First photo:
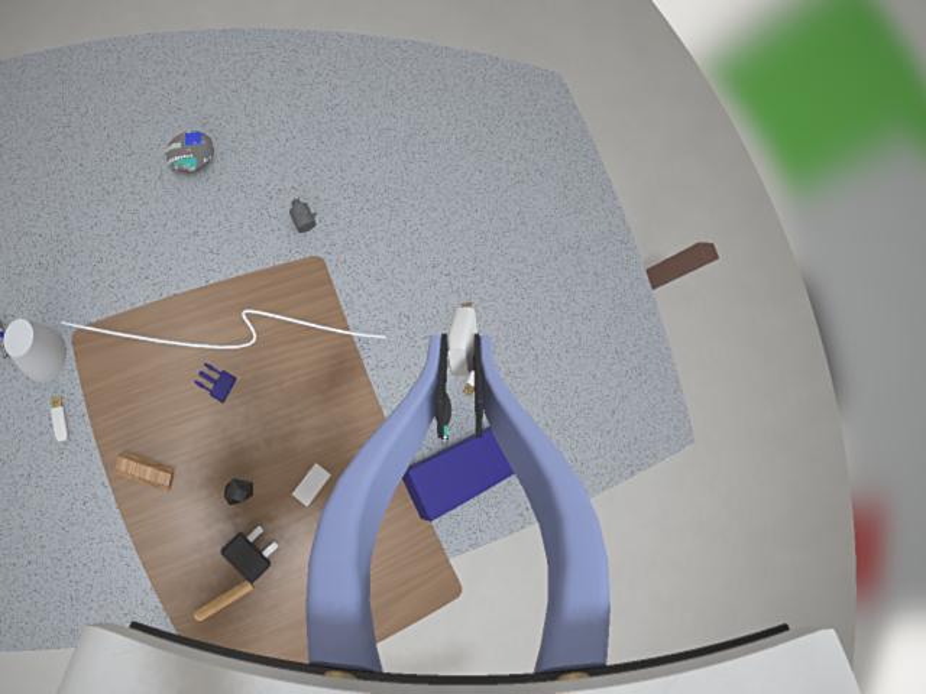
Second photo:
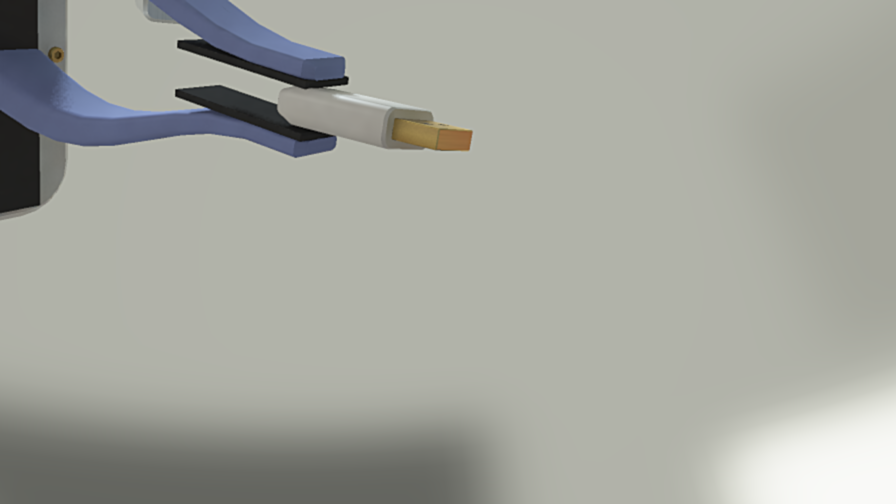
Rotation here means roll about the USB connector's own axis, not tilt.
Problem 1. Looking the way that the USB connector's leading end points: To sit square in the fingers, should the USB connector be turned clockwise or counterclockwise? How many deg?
7.3° clockwise

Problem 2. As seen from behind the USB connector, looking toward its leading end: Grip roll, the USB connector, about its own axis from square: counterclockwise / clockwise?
counterclockwise
